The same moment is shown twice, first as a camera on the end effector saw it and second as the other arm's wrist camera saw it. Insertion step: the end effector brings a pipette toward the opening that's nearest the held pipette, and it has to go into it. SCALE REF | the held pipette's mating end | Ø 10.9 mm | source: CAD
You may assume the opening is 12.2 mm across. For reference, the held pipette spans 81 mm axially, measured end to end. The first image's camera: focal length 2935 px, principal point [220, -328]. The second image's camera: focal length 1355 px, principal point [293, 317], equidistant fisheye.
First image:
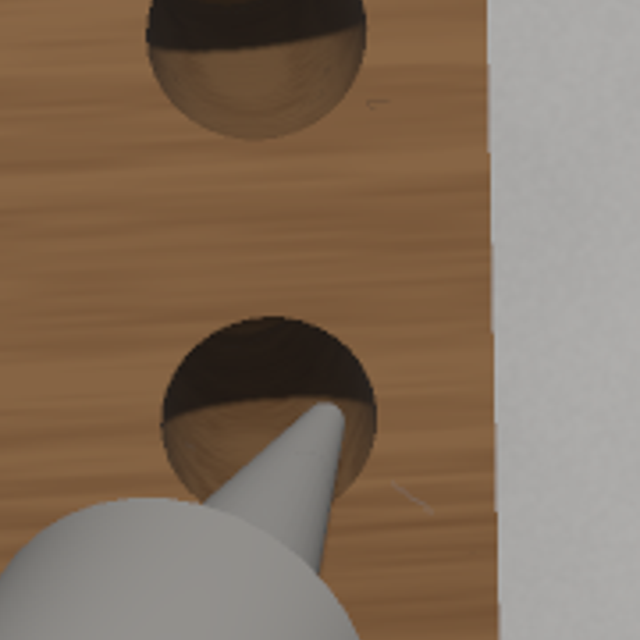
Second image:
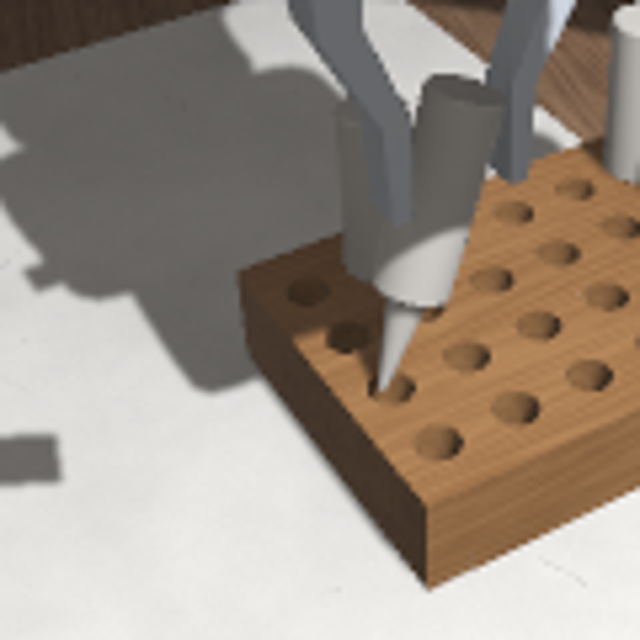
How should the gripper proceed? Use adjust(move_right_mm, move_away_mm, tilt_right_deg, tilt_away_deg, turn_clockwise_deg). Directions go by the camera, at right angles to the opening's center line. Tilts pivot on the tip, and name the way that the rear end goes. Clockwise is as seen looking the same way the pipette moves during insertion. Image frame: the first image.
adjust(-3.1, 0.2, 18, 2, 0)
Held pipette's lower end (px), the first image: [325, 421]
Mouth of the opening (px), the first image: [269, 420]
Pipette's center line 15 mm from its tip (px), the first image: [257, 544]
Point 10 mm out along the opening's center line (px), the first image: [282, 495]
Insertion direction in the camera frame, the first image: [-0.06, -0.15, 0.99]
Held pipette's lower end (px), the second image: [381, 388]
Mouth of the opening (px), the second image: [391, 388]
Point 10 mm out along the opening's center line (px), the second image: [389, 359]
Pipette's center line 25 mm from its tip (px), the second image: [406, 303]
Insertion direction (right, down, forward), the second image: [0.08, 0.76, 0.65]
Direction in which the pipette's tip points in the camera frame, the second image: [-0.20, 0.84, 0.51]
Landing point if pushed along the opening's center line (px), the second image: [382, 394]
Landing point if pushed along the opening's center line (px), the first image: [322, 405]
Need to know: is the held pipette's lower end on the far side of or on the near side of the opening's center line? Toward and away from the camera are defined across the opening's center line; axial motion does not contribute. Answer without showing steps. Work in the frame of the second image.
Near side
